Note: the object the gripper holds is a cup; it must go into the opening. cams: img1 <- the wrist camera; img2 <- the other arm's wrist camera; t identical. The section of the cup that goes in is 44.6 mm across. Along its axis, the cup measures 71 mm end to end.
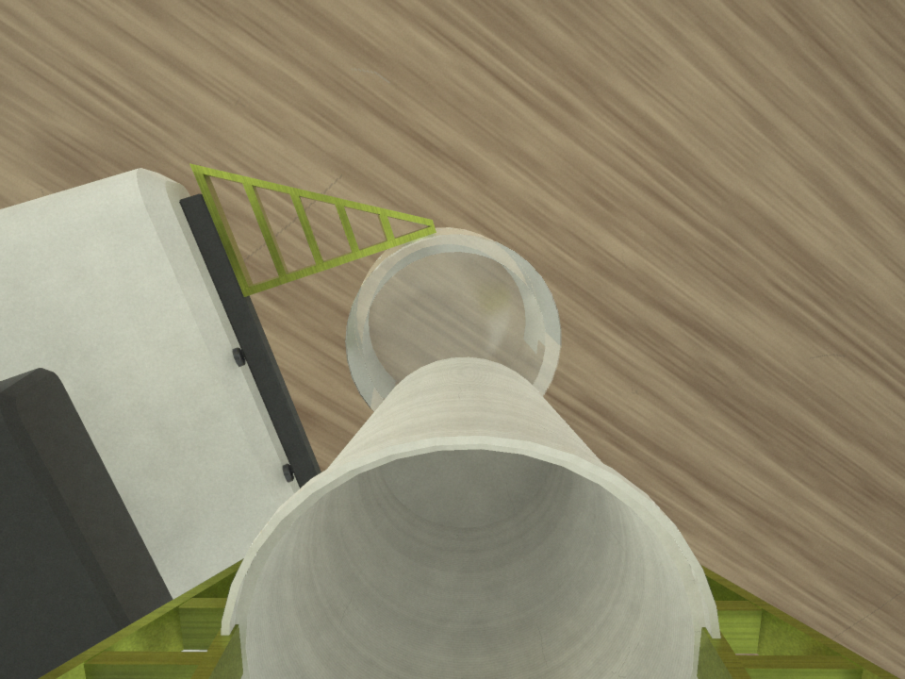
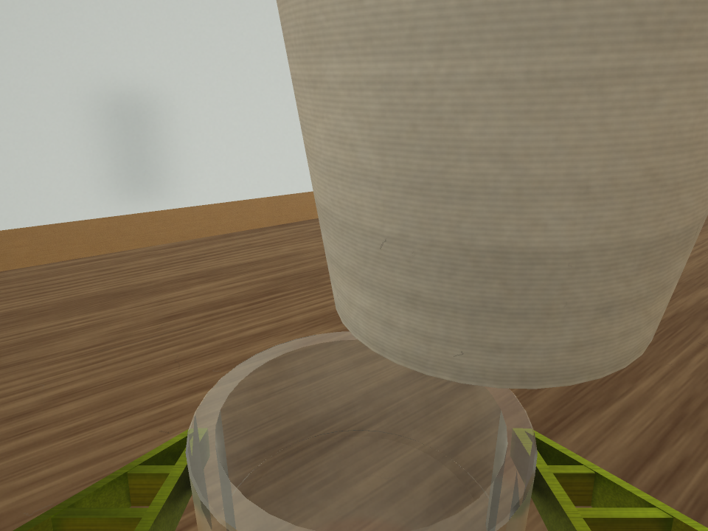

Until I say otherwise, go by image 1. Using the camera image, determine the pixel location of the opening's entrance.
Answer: (455, 344)

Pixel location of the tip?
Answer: (464, 446)

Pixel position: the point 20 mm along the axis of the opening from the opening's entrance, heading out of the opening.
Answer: (461, 364)

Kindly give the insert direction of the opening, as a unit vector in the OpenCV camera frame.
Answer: [-0.08, -0.23, 0.97]

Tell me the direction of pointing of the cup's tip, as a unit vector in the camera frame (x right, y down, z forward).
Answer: [0.01, -0.22, 0.98]

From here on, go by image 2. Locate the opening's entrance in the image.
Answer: (360, 409)

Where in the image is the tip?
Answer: (481, 290)

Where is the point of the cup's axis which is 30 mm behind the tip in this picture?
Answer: (499, 76)

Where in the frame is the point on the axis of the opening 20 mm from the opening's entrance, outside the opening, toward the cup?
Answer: (361, 310)

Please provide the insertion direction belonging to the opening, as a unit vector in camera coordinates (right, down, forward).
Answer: [0.00, 0.94, 0.35]

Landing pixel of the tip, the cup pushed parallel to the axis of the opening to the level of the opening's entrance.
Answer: (466, 430)

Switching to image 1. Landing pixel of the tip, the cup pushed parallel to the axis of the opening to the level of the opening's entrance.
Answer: (455, 408)

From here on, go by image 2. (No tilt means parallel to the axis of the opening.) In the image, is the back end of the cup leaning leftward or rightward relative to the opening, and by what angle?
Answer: Leftward, 2°

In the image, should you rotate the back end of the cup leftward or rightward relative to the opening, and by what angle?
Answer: Rightward, 2°

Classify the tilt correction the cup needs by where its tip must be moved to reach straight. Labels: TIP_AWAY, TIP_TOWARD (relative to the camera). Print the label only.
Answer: TIP_TOWARD

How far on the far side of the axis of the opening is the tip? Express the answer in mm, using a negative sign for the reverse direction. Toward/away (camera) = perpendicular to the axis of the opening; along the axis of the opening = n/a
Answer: -3

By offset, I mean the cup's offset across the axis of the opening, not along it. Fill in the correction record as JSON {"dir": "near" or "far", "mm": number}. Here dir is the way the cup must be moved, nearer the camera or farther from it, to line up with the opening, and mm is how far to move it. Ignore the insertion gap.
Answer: {"dir": "far", "mm": 3}

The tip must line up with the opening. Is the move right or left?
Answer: Left

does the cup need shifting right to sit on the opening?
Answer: no

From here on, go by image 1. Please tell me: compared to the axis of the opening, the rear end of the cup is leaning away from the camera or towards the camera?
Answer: Towards

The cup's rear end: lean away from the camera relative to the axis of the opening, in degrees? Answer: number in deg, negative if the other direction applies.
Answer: -2
